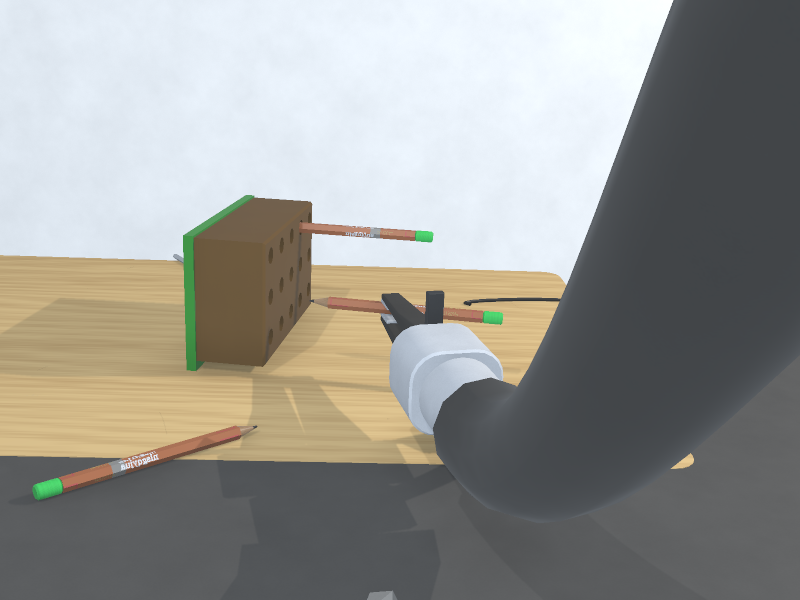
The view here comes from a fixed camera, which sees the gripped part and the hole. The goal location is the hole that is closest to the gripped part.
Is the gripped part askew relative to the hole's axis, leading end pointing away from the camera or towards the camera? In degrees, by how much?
1 degree away
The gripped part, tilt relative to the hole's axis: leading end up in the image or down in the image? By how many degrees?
1 degree up
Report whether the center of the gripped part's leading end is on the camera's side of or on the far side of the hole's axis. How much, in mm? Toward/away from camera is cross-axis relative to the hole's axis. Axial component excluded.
Can't tell exactly from this view: probably between 6 mm to the camera's side and 7 mm to the far side. A closer look or another angle would help.
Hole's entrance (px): (270, 296)
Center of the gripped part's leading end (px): (309, 300)
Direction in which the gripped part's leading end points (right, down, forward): [-0.99, -0.09, 0.13]
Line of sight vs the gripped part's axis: 77 degrees
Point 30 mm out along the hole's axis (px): (310, 300)
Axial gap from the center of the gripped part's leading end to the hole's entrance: 29 mm
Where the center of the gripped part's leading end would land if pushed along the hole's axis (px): (271, 297)
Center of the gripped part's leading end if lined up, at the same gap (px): (308, 299)
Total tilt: 1 degree
